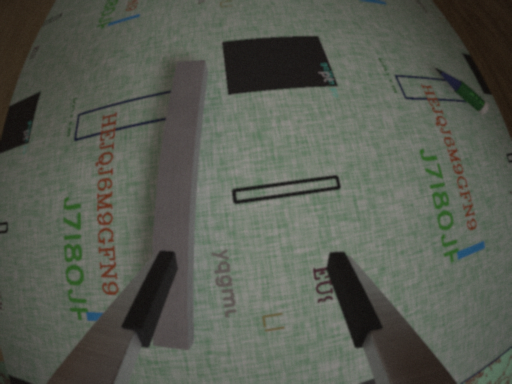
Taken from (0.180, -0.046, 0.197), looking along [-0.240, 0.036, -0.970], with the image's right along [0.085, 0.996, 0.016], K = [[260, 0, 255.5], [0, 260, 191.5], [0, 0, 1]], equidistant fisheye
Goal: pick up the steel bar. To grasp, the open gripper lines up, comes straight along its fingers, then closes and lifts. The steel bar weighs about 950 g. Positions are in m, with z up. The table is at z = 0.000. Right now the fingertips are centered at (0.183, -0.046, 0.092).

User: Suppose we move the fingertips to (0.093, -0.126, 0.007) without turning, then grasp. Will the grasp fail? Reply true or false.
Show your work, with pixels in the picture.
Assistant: Open fingertips: (116, 155) and (183, 152)
Their height above the table: 0.007 m
Way in: a finger hits the steel bar at (179, 163).
Answer: true

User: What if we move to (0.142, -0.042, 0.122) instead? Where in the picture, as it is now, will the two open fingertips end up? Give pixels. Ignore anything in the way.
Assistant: (163, 135) and (346, 136)

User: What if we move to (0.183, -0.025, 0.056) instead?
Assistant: (233, 257) and (344, 255)

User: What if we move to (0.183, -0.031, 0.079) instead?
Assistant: (217, 258) and (349, 256)

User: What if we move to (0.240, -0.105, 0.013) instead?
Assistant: (140, 334) and (220, 343)

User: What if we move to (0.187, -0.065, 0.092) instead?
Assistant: (136, 271) and (283, 277)

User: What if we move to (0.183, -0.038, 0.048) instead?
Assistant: (212, 258) and (319, 258)

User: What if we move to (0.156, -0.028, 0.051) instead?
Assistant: (225, 210) and (331, 210)

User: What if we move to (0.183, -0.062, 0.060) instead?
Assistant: (165, 260) and (280, 263)
